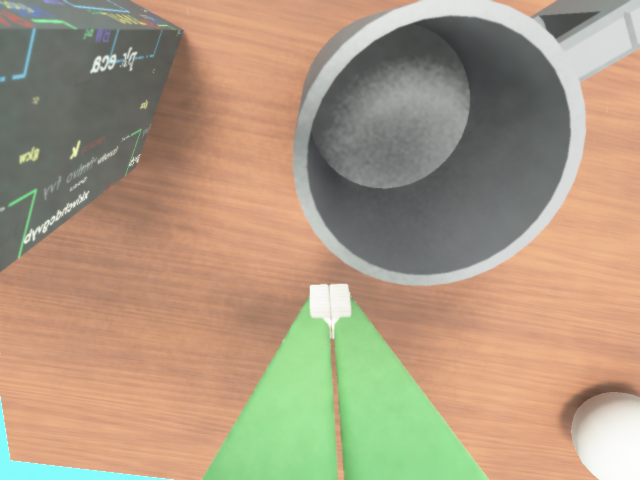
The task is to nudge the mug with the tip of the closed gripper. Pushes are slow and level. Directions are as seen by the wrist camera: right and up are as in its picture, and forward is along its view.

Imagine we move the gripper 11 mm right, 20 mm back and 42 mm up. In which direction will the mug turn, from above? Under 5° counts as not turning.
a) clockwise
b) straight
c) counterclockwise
a

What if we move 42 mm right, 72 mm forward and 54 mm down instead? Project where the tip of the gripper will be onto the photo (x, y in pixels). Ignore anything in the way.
(407, 378)
